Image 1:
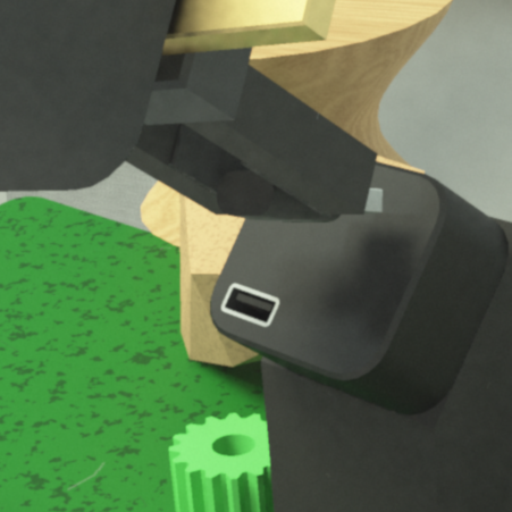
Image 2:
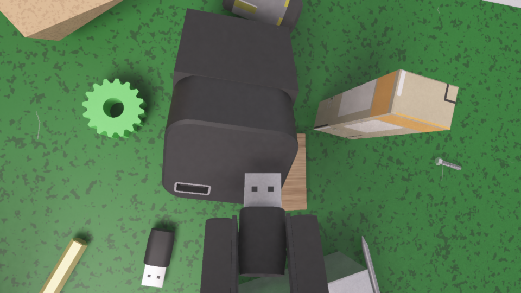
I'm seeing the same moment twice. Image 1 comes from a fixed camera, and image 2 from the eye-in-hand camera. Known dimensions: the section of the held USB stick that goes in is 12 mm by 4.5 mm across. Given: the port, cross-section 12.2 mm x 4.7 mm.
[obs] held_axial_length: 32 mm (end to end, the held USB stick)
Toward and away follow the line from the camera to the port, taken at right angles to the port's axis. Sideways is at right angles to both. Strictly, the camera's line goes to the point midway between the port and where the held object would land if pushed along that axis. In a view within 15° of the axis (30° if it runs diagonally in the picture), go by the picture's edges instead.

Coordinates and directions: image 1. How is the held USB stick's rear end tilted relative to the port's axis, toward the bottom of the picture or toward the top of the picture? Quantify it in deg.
down, 18 degrees

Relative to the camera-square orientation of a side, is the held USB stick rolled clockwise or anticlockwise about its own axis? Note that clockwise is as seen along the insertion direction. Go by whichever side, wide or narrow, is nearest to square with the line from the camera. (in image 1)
anticlockwise

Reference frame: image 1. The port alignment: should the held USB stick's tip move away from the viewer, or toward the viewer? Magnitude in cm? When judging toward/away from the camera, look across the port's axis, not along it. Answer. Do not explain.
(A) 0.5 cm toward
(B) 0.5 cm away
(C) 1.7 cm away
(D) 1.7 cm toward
C

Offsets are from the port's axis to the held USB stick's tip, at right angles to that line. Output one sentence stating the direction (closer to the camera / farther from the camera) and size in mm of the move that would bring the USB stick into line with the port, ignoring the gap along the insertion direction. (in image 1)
Move it 17 mm farther from the camera.

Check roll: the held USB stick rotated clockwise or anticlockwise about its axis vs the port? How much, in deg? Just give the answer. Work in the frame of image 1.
anticlockwise, 14 degrees

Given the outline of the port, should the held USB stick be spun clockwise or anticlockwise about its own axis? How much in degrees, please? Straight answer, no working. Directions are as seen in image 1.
clockwise, 14 degrees
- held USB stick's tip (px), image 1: (357, 201)
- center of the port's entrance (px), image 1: (250, 304)
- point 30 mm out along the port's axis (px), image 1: (158, 254)
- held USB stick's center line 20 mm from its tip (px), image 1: (288, 196)
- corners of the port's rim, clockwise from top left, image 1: (233, 286), (276, 302), (267, 323), (224, 307)
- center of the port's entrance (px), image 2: (192, 188)
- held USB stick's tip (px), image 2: (263, 175)
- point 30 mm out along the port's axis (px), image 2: (184, 261)
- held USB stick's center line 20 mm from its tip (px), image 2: (262, 234)
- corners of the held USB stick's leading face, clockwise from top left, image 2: (244, 172), (281, 172), (280, 177), (245, 177)
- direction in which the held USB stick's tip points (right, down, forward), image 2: [0.01, -0.91, 0.42]
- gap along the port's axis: 0.9 cm
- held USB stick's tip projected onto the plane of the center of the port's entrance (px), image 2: (262, 153)
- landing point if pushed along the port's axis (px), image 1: (384, 219)
